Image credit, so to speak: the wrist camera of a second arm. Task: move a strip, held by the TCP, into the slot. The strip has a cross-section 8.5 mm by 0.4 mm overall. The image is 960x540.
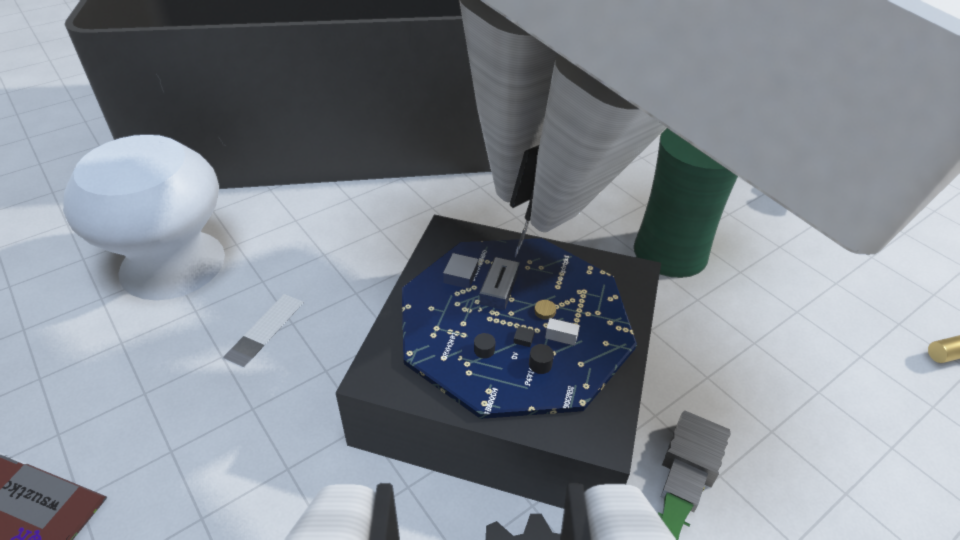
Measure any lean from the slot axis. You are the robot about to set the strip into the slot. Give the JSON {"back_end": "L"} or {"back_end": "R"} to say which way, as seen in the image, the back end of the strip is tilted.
{"back_end": "R"}
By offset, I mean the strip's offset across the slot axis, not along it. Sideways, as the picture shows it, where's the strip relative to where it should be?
Too far right
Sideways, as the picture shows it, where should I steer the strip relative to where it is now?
Further left
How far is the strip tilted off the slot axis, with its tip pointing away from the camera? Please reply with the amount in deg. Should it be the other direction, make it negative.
1.7
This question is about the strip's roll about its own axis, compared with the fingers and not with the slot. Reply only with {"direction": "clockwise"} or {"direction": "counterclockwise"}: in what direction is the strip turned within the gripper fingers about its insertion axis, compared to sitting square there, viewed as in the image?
{"direction": "counterclockwise"}
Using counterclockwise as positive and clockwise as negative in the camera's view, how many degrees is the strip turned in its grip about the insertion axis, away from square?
+29.2°
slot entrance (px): (500, 276)
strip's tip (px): (519, 247)
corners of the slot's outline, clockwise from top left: (502, 265), (505, 266), (497, 287), (494, 286)
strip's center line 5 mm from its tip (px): (523, 234)
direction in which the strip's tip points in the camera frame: [-0.18, 0.67, 0.72]
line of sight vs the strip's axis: 47.0 degrees
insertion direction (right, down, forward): [-0.02, 0.71, 0.70]
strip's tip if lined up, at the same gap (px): (502, 242)
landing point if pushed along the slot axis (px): (516, 280)
